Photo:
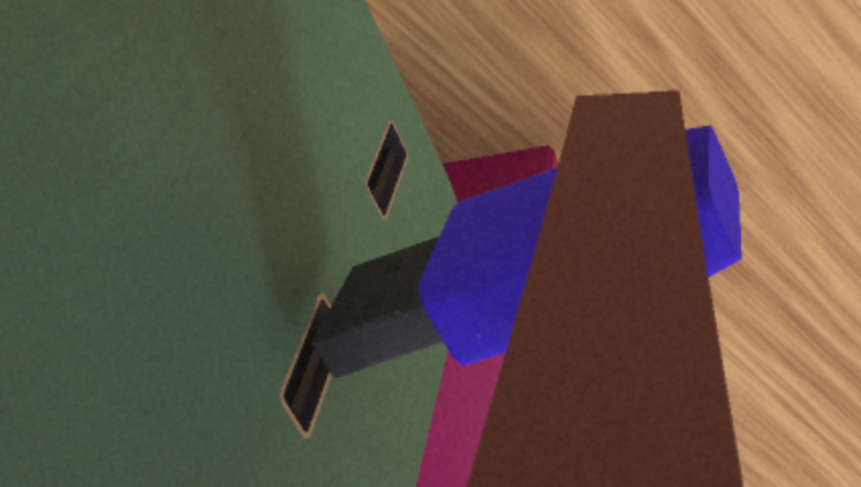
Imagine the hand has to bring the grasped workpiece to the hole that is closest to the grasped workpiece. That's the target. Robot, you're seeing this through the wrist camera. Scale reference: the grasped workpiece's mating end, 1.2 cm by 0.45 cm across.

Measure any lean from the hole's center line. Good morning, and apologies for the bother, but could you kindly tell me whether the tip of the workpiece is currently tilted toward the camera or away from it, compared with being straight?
Away

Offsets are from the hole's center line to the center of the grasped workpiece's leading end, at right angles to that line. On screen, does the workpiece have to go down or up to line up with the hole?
Down

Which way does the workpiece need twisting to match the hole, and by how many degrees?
Counterclockwise, 8°

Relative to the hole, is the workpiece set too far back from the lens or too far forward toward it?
Too far back from the lens, 1.3 mm.

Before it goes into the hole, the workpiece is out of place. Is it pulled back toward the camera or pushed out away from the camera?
Pushed out

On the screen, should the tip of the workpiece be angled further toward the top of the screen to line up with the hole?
Yes

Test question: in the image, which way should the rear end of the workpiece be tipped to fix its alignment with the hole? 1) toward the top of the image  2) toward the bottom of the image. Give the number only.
2

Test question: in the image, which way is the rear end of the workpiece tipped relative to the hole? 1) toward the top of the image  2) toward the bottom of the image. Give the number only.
1
